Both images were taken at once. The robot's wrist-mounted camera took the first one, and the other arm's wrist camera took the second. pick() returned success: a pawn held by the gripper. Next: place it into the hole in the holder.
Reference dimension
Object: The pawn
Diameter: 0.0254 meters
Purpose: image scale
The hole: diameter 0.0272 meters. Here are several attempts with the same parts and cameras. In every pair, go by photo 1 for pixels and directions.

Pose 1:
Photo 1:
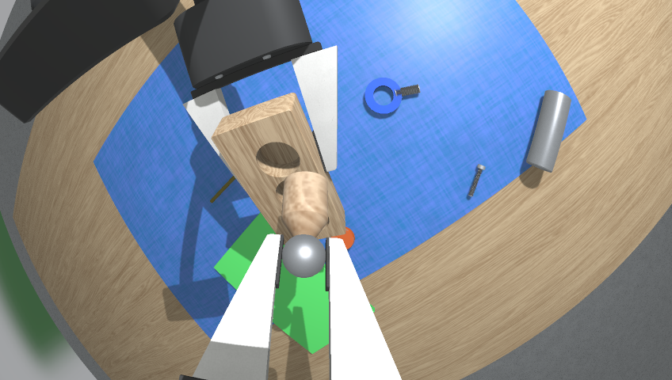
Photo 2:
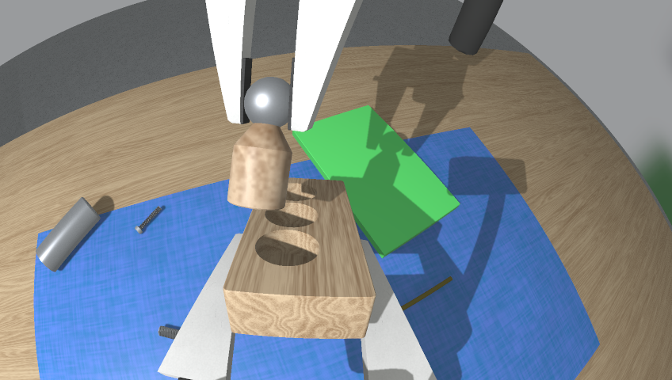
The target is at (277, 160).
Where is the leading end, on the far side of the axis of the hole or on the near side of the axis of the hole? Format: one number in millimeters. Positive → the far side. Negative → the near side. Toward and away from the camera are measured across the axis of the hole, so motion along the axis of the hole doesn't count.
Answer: +2.7
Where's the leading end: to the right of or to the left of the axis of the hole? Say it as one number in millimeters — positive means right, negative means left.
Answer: +18.4
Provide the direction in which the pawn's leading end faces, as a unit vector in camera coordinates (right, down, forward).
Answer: [-0.01, -0.87, 0.49]

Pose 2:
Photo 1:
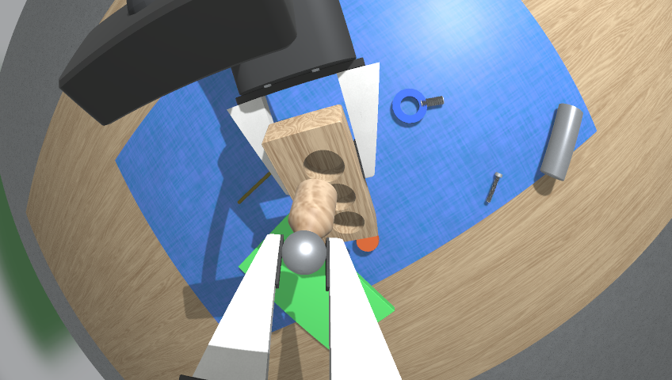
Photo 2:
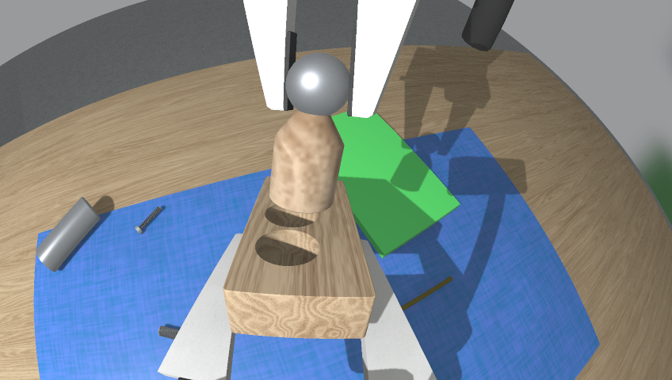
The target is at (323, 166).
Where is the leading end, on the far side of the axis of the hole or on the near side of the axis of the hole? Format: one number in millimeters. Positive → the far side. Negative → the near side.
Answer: +4.7
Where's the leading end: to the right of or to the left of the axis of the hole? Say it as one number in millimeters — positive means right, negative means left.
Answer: -3.2
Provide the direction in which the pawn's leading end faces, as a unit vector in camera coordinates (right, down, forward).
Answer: [0.11, -0.66, 0.74]

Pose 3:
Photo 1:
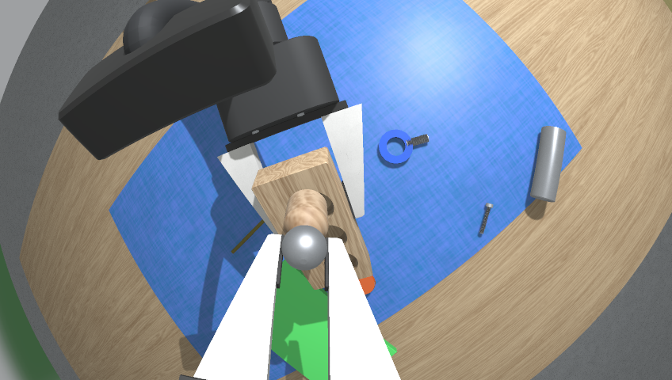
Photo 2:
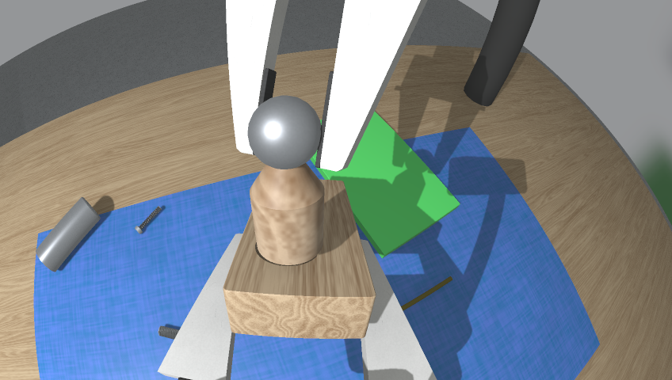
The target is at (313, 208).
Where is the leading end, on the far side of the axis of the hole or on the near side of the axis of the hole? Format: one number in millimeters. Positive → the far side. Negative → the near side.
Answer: -6.2
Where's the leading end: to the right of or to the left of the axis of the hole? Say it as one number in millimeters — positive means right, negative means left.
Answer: -4.2
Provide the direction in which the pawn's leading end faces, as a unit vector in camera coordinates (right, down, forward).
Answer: [-0.04, -0.41, 0.91]
